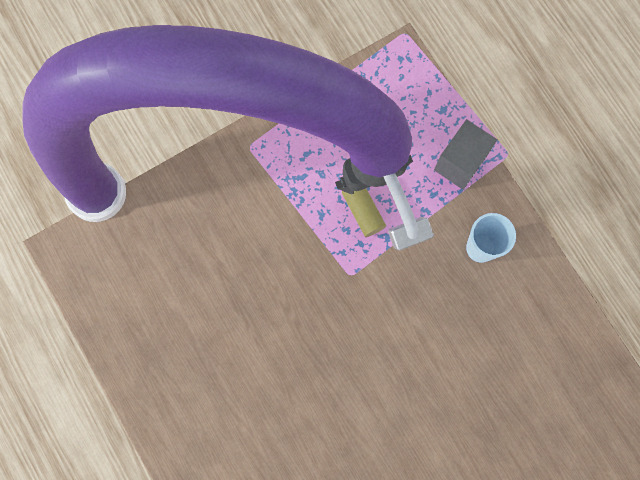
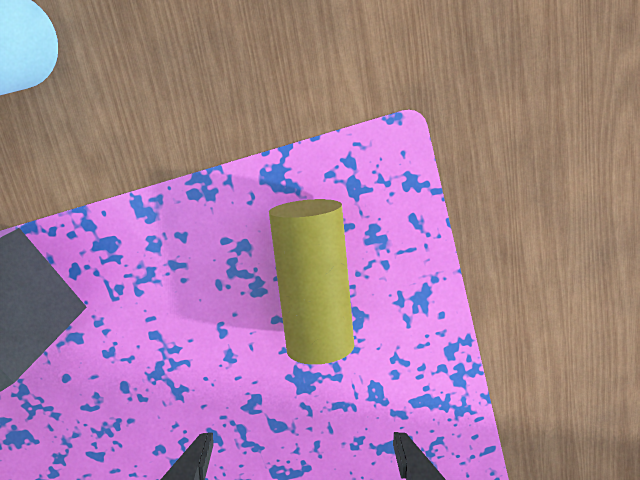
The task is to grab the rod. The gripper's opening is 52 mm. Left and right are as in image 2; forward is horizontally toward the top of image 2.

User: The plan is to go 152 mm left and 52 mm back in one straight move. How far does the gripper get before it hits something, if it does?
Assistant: All the way
